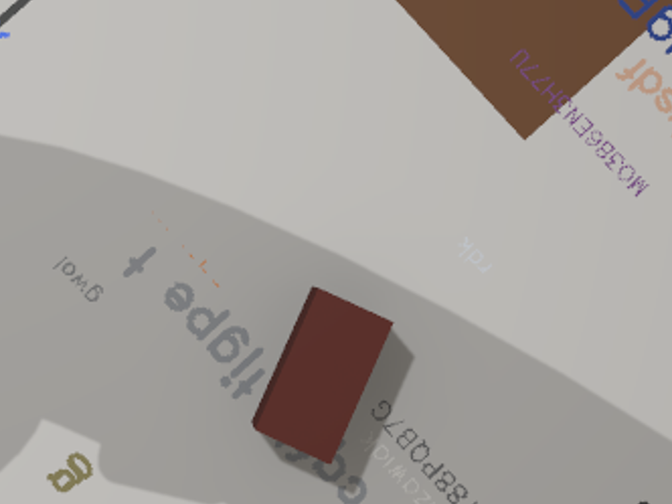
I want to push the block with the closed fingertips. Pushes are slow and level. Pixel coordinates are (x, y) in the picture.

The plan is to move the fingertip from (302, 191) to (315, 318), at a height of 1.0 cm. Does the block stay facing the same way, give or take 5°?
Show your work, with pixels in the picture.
In the picture, it goes mostly down.
The center of mass is at (321, 372).
The push's line passes through the center of mass.
Pushing down, through the center of mass, slides it with almost no turn.
Answer: Yes
